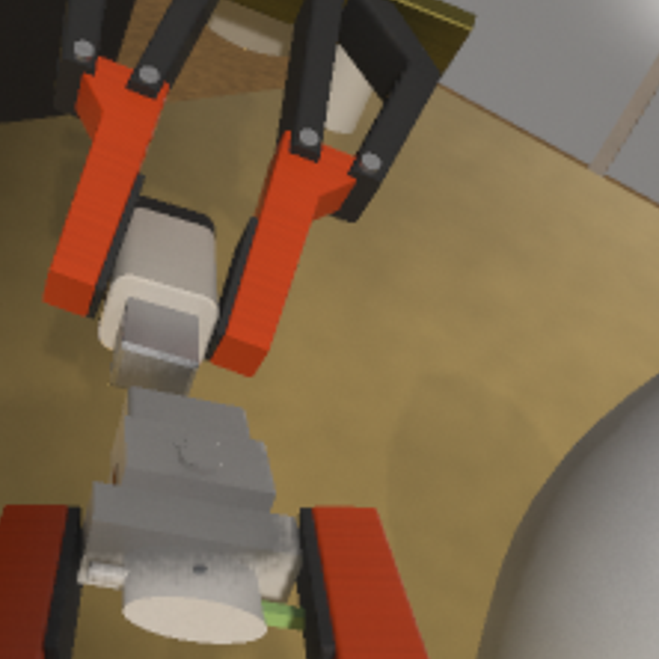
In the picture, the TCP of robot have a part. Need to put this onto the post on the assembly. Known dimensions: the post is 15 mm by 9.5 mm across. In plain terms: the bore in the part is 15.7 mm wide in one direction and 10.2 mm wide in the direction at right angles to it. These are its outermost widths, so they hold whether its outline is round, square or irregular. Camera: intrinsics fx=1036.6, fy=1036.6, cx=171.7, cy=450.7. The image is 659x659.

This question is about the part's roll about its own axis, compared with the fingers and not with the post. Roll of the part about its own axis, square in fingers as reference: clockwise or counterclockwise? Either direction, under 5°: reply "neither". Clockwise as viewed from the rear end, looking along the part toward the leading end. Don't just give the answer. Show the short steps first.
Across its leading end, its midline runs from (118, 422) to (234, 444)
Square in the fingers, that would run from (117, 435) to (236, 432)
So it's rolled about 14° clockwise
Final answer: Clockwise

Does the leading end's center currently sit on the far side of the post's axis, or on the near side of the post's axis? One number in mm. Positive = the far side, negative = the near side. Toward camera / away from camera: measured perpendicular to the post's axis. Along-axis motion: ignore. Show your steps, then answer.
Leading end at (177, 433), post at (153, 376)
Gap along the axis ≈ 15.5 mm
Pushed straight on, it lands at (178, 392)
Its miss has a component of 15.0 px to the far side
Scale that way ≈ 4.77 px/mm
Offset = 15.0 / 4.77 = 3.1 mm
Final answer: 3.1

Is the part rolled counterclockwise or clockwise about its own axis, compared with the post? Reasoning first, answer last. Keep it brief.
Across its leading end, its midline runs from (118, 422) to (234, 444)
Matched to the post, that would run from (119, 420) to (233, 447)
So it's rolled about 3° counterclockwise
Final answer: Counterclockwise

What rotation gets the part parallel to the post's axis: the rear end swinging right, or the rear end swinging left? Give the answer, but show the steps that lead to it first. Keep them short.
Leading end at (177, 433)
30 mm back along its center line: (187, 536)
If it were straight, that would be at (174, 533)
The difference has a component of 13.2 px right
At about 6.67 px/mm, that's 13.2 / 6.67 = 2.0 mm
Its rear end leans asin(2.0 / 30) = 4° that way, so its leading end points left
Final answer: Left

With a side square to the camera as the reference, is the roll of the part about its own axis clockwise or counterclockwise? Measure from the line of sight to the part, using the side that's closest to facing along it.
Clockwise
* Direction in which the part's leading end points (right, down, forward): [-0.05, -0.53, 0.85]
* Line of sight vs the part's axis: 31°
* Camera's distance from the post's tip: 19.3 cm
